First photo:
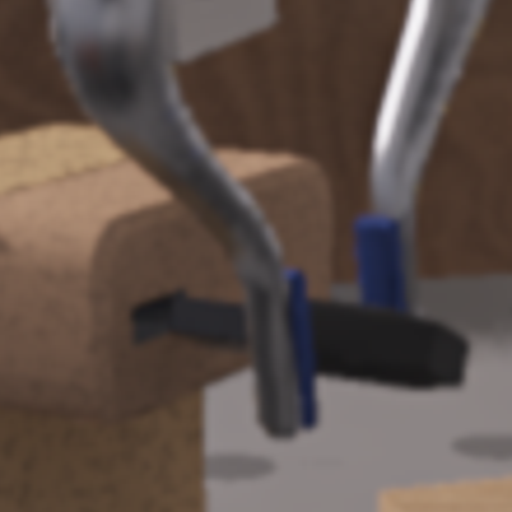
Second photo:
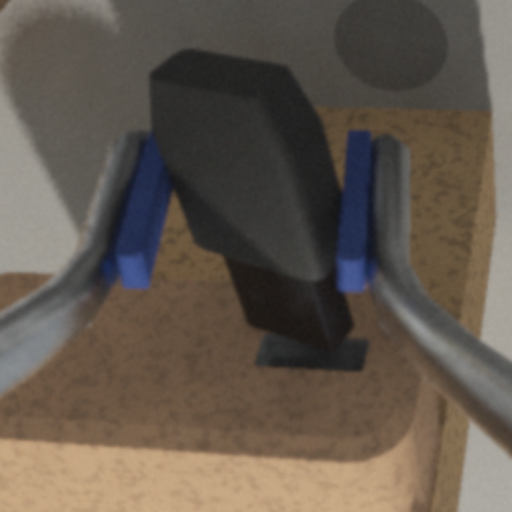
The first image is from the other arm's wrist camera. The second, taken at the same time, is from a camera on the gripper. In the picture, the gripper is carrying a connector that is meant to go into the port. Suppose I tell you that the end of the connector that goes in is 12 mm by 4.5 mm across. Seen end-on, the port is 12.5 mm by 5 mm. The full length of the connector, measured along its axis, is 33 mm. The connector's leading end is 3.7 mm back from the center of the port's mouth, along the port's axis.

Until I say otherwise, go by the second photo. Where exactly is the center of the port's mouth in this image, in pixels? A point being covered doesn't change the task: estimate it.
[312, 352]
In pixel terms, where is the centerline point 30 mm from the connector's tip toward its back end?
[227, 100]
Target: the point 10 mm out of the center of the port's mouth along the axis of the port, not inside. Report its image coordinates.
[299, 288]
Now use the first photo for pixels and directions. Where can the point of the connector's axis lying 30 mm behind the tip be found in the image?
[424, 353]
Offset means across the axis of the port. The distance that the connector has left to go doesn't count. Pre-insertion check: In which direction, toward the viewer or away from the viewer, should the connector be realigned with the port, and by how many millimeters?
Toward the viewer, 0.9 mm
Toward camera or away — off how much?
0.9 mm away from the camera.
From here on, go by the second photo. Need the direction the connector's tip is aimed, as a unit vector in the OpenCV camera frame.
[0.17, 0.79, 0.59]
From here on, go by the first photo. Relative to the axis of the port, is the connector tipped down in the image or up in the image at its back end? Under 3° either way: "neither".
neither
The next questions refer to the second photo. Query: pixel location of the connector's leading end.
[301, 326]
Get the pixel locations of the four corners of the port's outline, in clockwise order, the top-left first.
[263, 333], [370, 338], [362, 372], [252, 366]
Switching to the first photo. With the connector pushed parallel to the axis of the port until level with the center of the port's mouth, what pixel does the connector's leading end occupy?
[162, 318]
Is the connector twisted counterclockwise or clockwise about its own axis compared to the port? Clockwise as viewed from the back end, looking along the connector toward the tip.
Clockwise
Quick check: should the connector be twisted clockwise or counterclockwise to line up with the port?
counterclockwise
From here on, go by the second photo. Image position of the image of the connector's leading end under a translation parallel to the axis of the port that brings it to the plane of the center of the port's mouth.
[305, 349]
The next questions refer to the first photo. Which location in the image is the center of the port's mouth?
[159, 316]
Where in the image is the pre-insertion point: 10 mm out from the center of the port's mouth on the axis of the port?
[231, 326]
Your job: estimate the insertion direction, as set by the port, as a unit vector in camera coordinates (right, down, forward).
[-0.87, -0.14, 0.48]
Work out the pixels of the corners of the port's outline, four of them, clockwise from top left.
[131, 306], [185, 286], [185, 326], [131, 347]
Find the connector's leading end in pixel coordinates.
[188, 321]
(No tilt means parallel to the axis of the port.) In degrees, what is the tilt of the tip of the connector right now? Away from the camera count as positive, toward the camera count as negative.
-6°
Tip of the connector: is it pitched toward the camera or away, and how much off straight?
Toward, 6°
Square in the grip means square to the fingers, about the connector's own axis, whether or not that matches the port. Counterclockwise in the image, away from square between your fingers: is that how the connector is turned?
No
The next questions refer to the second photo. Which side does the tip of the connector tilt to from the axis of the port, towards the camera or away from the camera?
Towards
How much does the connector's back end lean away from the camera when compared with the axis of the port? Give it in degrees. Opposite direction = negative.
4
